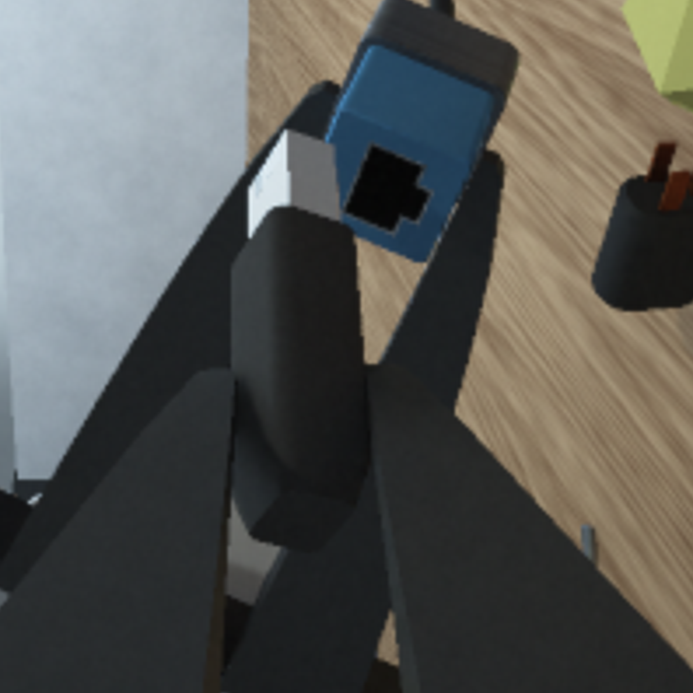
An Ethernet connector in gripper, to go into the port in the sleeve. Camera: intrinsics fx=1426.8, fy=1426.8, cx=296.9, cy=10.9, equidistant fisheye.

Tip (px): (290, 167)
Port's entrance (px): (382, 189)
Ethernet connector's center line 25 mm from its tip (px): (294, 310)
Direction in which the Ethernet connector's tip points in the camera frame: [-0.02, -0.58, 0.81]
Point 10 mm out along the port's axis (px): (362, 236)
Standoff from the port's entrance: 2.8 mm
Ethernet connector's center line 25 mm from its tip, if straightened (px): (225, 289)
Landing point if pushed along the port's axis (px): (297, 154)

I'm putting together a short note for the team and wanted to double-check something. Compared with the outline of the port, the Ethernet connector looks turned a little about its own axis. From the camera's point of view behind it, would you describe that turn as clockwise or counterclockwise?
Clockwise

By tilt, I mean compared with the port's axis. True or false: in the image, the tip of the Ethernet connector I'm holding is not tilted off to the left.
False

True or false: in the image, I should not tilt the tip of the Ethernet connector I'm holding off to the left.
True
